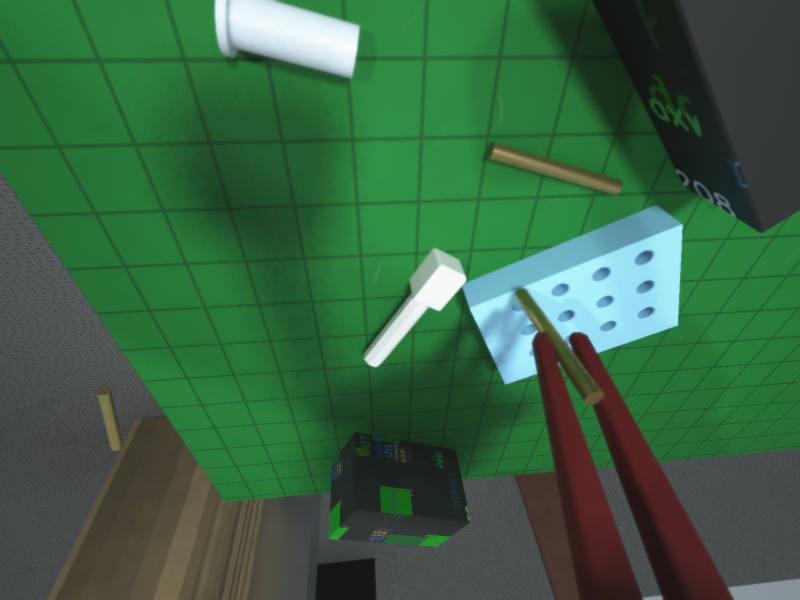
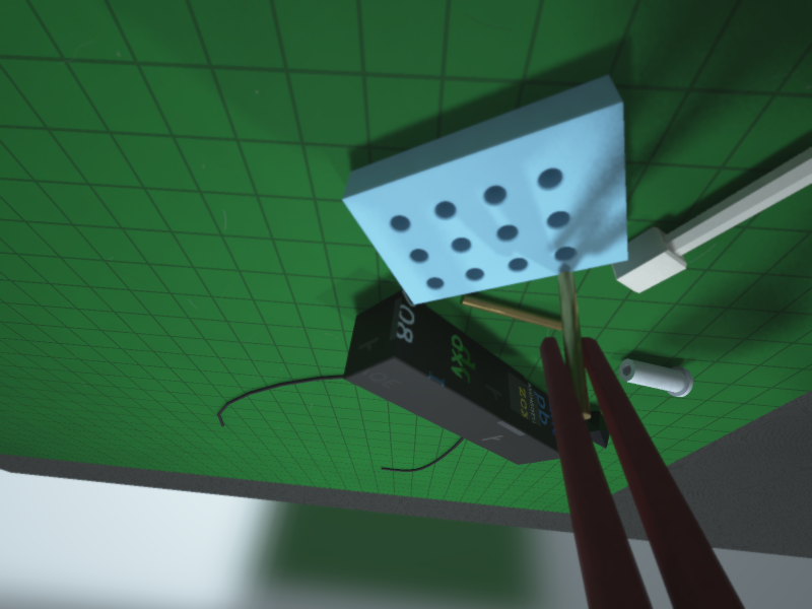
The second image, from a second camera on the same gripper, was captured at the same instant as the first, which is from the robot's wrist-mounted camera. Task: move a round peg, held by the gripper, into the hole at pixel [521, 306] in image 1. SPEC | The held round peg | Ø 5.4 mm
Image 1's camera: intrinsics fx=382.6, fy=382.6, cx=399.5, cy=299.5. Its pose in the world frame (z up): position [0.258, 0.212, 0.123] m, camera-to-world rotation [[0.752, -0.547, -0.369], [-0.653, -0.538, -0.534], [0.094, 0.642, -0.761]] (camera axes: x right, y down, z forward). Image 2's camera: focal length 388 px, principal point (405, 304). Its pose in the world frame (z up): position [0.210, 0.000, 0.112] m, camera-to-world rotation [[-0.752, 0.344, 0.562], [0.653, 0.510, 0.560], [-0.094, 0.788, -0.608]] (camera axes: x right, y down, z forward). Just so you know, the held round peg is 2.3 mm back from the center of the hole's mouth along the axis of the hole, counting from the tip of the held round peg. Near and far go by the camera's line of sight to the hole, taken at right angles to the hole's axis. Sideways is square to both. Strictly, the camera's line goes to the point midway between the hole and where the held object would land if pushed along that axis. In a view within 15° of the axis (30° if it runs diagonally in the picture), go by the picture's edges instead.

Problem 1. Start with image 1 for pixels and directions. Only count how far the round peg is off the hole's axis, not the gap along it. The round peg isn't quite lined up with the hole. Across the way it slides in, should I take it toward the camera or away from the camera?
away
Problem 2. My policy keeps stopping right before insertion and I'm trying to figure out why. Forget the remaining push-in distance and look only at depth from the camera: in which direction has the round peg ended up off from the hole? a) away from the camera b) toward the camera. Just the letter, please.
b
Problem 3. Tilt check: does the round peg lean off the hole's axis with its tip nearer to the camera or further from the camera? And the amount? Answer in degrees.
further, 2.3°
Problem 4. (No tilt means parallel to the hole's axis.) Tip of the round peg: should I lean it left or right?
Right.
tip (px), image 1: (521, 294)
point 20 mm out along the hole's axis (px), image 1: (540, 343)
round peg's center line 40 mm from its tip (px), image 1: (576, 372)
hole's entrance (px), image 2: (565, 254)
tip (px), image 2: (565, 276)
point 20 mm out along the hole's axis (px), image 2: (575, 301)
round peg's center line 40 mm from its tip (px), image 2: (576, 384)
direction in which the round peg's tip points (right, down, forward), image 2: [0.14, -0.83, 0.54]
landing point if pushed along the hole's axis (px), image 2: (564, 271)
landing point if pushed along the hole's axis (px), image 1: (519, 290)
